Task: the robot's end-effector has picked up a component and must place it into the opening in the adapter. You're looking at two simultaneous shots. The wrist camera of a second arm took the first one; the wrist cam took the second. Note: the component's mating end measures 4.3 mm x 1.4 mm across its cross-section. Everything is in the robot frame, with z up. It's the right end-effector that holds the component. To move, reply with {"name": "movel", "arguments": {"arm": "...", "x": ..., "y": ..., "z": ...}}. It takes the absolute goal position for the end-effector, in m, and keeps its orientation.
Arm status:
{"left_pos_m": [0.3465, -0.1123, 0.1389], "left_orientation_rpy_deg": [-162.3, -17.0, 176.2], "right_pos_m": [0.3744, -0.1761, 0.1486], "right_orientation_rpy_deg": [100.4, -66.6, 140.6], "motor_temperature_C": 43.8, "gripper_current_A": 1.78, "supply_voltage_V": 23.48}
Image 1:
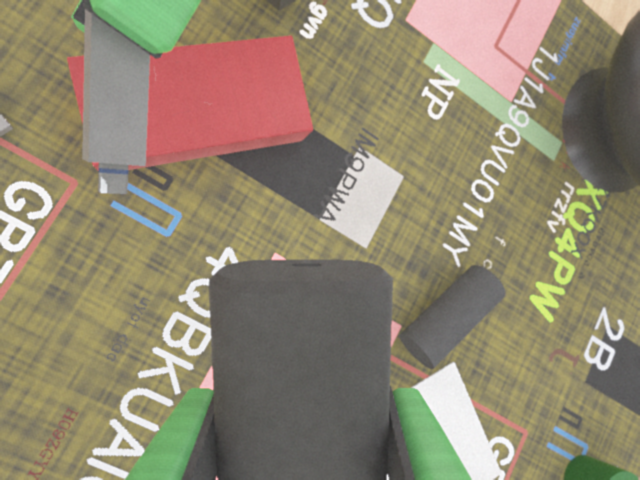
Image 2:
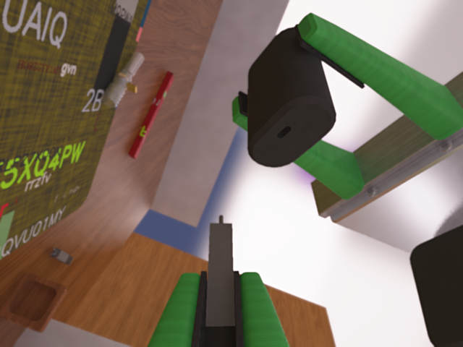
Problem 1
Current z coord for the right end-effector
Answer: 0.1486

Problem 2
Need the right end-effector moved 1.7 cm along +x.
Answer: {"name": "movel", "arguments": {"arm": "right", "x": 0.3914, "y": -0.1761, "z": 0.1486}}
